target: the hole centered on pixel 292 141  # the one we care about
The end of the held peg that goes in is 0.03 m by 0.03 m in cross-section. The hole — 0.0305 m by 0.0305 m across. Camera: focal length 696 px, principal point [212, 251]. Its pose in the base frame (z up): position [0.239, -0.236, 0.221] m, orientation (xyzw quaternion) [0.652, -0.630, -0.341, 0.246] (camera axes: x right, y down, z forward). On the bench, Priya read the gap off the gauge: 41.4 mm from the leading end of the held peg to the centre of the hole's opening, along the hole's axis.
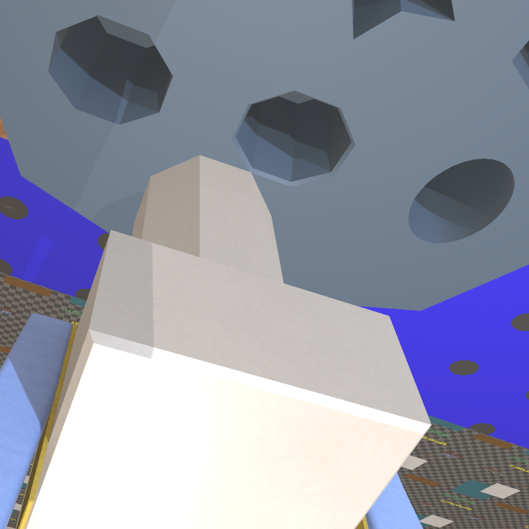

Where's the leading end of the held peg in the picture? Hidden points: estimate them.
[202, 216]

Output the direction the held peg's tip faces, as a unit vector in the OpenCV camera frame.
[-0.02, -0.52, 0.86]

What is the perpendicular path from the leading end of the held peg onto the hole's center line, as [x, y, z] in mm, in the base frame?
[-9.9, -19.4, 0.0]

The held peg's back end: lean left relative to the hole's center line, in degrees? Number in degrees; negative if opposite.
-7

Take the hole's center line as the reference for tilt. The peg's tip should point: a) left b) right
b

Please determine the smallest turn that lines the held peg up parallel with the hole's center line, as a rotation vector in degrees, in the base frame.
[-9, -18, 0]

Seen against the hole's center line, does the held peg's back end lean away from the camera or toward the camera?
toward

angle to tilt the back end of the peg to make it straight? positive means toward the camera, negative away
-19°

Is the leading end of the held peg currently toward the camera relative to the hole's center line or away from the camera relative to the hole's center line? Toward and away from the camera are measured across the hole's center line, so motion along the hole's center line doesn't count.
toward

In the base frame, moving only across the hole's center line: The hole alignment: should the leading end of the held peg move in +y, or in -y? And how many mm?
-y, 19.4 mm

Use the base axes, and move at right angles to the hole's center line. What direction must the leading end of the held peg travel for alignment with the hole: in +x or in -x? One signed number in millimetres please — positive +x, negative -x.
-9.9

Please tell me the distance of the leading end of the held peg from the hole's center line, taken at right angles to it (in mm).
21.8 mm
